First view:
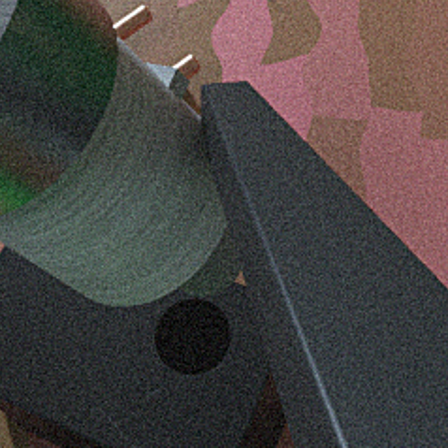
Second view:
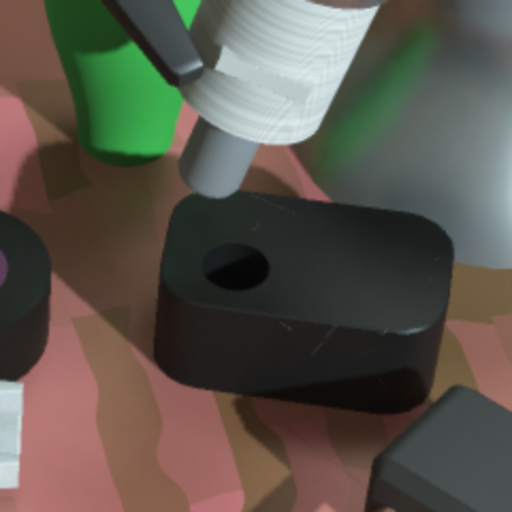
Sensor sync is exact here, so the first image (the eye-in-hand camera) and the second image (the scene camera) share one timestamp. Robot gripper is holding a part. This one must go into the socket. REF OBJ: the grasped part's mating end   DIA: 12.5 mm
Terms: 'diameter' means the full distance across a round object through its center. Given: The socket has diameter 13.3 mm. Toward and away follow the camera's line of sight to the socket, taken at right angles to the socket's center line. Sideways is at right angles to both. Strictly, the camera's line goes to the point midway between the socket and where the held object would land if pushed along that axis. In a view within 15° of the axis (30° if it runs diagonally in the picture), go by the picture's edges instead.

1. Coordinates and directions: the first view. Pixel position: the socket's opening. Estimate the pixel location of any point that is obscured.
[192, 335]

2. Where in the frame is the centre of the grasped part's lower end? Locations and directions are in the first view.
[211, 259]

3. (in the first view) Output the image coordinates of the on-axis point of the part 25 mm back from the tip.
[124, 191]

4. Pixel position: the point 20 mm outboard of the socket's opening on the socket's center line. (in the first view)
[167, 289]

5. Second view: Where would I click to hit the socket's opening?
[235, 266]

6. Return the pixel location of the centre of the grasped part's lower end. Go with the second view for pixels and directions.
[206, 178]

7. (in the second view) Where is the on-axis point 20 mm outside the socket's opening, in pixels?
[243, 191]

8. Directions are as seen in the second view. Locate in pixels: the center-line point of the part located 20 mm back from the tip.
[245, 95]

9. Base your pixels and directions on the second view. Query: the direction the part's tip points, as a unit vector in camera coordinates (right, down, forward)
[-0.27, 0.67, 0.69]

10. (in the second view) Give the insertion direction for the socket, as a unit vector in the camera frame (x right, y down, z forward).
[0.02, 0.65, 0.76]

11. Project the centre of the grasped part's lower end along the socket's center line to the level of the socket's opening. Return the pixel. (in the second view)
[196, 278]

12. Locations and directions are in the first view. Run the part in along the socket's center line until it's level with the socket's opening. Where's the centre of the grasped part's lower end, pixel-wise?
[239, 324]

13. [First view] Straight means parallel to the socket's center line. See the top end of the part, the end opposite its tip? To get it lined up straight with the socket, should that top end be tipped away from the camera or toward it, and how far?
Toward the camera, 7 degrees.

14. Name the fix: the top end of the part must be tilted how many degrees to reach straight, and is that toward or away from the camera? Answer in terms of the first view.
7 degrees toward the camera

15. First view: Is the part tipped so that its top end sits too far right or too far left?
left

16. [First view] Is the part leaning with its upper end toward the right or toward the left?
Its upper end is leaning toward the left.

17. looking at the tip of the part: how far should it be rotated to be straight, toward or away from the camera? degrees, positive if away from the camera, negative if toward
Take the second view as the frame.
+7°
